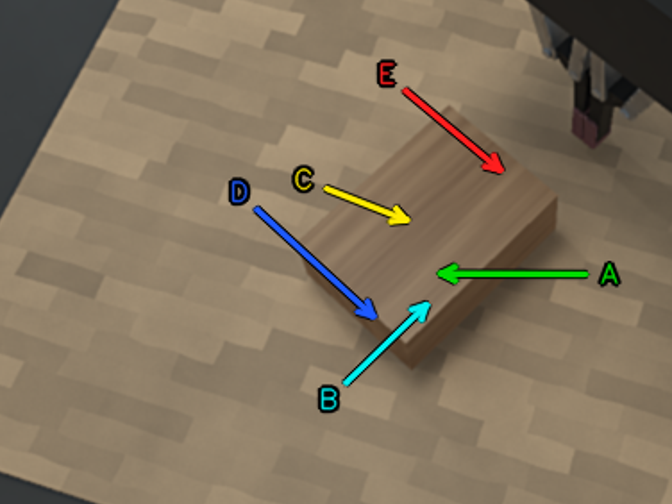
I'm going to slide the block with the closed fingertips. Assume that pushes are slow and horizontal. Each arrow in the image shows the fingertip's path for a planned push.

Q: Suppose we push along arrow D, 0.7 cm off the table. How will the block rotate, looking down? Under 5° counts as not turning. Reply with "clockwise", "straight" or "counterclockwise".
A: counterclockwise
